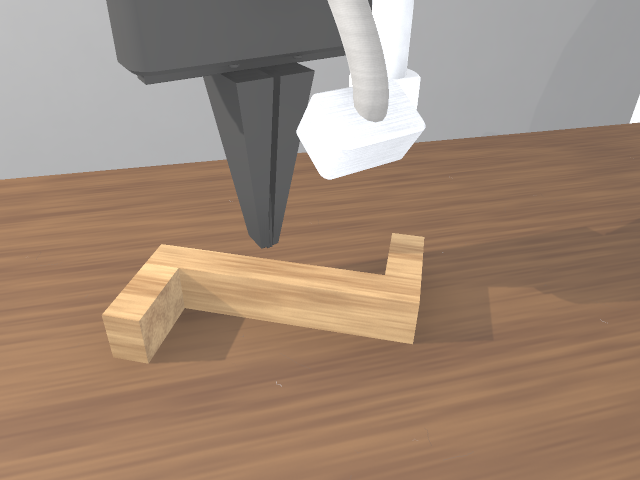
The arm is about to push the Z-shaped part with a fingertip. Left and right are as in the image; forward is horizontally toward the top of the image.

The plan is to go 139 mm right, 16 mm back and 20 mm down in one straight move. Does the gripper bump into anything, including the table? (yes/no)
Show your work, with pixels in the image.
Path of the gripper's tip: [263, 241] to [493, 287]
Height above the table: 31 mm to 11 mm
After 65 mm, a finger hits the Z-shaped part at [388, 256].
Answer: yes
